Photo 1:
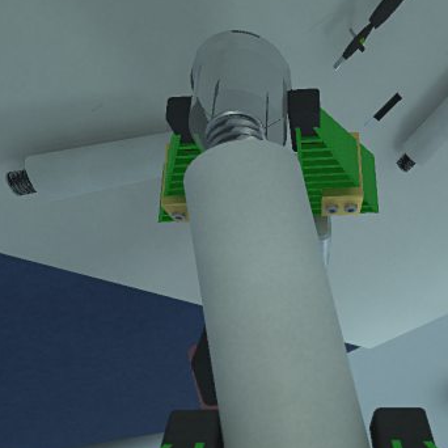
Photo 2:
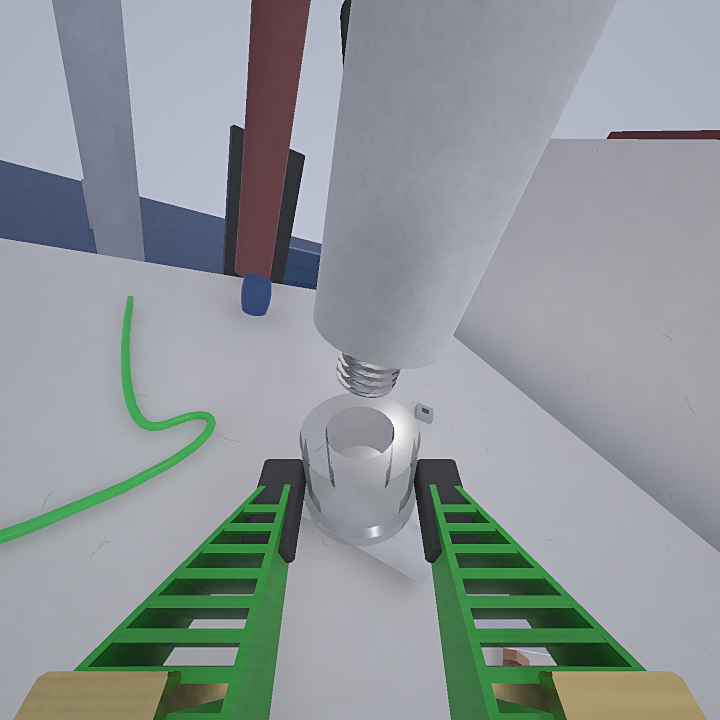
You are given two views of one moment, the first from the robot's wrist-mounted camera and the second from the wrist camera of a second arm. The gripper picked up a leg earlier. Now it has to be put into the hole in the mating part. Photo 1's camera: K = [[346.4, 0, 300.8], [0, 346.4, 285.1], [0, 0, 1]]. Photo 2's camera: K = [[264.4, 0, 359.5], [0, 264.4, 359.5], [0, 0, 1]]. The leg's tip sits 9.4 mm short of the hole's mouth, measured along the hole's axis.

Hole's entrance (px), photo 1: (238, 133)
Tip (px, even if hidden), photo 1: (234, 131)
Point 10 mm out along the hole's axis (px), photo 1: (236, 158)
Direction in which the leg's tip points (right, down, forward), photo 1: [-0.22, -0.93, 0.30]
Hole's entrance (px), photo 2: (359, 429)
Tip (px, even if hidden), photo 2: (365, 376)
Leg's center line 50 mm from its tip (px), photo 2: (440, 121)
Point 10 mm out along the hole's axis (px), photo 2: (359, 399)
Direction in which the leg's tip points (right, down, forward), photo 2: [-0.20, 0.76, 0.61]
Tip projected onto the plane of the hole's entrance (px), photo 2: (365, 404)
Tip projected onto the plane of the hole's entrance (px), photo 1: (236, 106)

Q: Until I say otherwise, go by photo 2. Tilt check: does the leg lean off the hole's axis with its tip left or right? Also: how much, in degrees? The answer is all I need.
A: Left, 12°

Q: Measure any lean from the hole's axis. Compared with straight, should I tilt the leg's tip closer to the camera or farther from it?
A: Closer to the camera.

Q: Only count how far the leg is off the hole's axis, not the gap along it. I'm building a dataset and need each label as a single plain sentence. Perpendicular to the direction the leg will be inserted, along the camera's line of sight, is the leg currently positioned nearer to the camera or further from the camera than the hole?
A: It is positioned further from the camera.

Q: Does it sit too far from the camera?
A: Yes.

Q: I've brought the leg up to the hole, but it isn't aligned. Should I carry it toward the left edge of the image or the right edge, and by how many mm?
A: The left edge, 1.3 mm

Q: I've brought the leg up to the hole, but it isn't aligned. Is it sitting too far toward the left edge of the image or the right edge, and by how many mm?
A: The right edge, 1.3 mm

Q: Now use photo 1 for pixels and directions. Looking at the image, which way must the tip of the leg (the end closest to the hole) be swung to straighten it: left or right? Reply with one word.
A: right

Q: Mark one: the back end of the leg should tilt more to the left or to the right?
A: left

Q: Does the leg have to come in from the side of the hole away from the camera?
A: No

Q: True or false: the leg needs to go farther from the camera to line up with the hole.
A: True
